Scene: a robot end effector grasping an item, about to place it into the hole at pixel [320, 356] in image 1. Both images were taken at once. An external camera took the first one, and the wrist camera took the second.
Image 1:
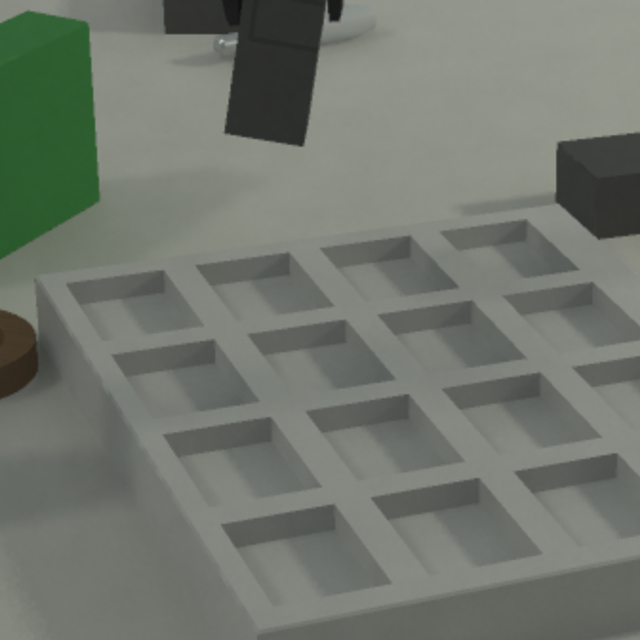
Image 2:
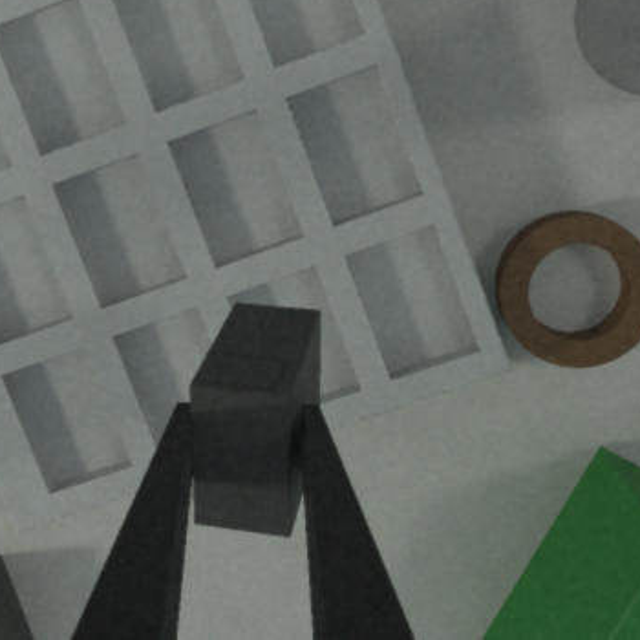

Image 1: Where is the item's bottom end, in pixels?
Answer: x=267, y=128

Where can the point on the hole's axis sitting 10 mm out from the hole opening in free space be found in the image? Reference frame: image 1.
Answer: x=319, y=311

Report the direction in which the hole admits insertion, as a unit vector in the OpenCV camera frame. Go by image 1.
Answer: [-0.04, 0.89, 0.46]

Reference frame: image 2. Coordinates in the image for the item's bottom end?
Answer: x=278, y=367

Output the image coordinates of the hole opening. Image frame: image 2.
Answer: x=235, y=189

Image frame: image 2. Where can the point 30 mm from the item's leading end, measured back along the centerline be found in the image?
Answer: x=241, y=459

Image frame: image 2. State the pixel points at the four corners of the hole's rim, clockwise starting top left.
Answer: x=166, y=141, x=256, y=108, x=304, y=237, x=215, y=268

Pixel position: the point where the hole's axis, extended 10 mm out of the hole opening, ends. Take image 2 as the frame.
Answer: x=231, y=197

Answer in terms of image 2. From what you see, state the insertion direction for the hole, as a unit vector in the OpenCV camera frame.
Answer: [0.08, -0.12, 0.99]

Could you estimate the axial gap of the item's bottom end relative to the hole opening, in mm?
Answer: 38.9 mm

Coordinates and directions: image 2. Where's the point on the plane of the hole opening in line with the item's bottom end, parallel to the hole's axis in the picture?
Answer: x=284, y=308

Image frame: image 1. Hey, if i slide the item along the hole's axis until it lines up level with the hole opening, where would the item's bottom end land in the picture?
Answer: x=272, y=301

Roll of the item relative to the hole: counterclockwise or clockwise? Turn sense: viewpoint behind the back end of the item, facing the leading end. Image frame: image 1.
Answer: Clockwise

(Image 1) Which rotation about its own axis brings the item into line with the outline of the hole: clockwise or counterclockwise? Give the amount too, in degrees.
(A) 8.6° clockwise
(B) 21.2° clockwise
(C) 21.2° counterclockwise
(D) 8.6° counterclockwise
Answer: C

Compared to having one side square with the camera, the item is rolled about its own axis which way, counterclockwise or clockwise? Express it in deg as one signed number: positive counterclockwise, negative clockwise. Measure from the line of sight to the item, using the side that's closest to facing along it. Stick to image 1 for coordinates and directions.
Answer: -1.4

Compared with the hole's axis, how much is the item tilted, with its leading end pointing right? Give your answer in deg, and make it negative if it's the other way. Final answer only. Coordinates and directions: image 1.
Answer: -9.7

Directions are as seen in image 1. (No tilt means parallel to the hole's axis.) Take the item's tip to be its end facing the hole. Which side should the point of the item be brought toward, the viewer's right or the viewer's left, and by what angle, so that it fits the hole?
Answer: The viewer's right, 9.7°

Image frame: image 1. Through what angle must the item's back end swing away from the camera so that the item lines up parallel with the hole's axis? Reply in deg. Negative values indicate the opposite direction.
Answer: -8.9

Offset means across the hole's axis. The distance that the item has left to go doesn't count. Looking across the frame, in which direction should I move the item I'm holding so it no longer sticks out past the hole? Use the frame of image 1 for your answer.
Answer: To the right.

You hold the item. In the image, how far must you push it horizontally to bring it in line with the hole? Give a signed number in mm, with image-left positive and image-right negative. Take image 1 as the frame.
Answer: -9.5 mm

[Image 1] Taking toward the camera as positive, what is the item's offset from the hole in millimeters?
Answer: -27.9 mm

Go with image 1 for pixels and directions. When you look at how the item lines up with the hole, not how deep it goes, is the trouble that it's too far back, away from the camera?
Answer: Yes

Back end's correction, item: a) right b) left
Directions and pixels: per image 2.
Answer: a
